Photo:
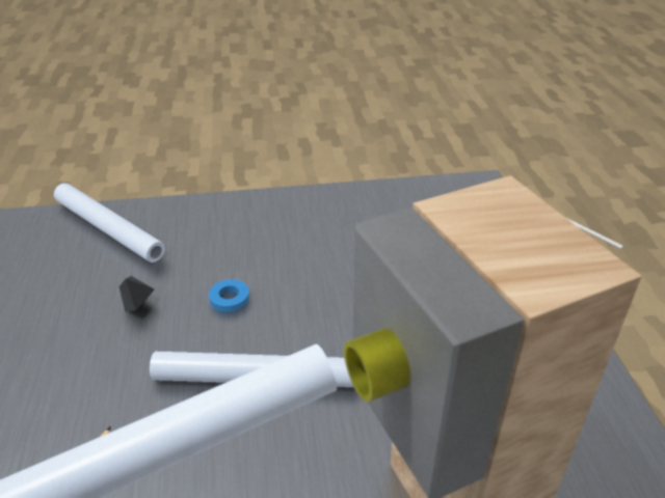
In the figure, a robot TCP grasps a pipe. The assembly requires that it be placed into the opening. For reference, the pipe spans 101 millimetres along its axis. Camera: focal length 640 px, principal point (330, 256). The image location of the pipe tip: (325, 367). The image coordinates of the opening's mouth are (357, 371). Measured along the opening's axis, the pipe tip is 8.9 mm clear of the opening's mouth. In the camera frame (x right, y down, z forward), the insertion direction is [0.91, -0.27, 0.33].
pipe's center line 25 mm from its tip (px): (241, 404)
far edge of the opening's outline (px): (349, 374)
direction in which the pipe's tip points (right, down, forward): [0.90, -0.35, 0.27]
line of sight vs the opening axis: 72 degrees
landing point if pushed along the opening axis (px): (354, 357)
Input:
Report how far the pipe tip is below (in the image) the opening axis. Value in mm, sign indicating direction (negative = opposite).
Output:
-4
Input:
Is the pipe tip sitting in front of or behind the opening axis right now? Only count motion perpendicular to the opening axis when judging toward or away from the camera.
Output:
in front
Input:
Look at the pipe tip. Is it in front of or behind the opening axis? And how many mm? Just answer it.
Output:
2 mm in front
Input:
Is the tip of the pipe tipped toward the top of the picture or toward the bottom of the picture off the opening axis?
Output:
up
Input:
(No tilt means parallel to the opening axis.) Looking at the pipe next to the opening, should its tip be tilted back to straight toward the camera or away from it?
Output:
Its tip should be tilted back away from the camera.
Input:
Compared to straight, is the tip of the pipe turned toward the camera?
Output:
Yes
